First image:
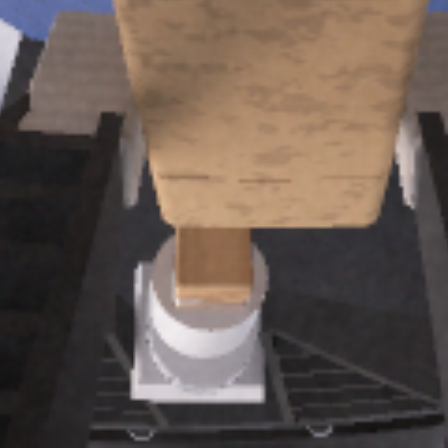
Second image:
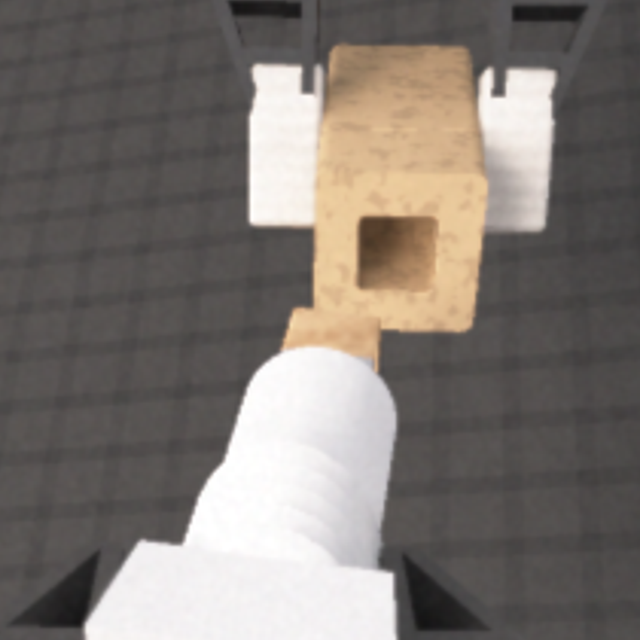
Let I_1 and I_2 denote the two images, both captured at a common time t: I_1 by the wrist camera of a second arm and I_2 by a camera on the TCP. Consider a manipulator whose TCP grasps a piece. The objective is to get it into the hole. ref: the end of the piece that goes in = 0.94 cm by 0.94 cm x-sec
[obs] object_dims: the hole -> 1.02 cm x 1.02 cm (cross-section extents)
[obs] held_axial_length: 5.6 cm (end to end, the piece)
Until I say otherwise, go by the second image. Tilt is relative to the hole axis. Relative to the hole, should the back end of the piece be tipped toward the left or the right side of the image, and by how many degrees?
Toward the right side, 5 degrees
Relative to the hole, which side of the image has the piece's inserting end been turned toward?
Right
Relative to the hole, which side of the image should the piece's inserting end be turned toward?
Left
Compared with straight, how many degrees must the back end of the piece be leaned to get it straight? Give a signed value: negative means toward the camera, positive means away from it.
-2°
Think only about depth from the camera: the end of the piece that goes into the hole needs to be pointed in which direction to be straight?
Away from the camera
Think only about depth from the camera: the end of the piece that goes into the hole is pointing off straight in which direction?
Toward the camera
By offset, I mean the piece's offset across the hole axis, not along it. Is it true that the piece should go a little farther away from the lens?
Yes
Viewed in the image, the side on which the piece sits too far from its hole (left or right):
Left
